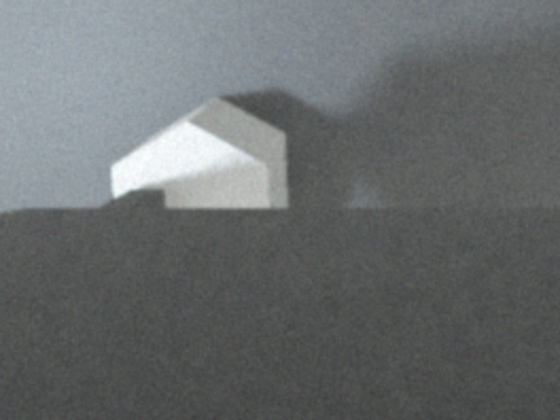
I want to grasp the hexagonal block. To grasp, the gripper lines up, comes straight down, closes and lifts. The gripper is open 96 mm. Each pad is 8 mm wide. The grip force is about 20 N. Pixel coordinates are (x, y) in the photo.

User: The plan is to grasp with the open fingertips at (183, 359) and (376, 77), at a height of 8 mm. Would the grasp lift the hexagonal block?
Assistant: No
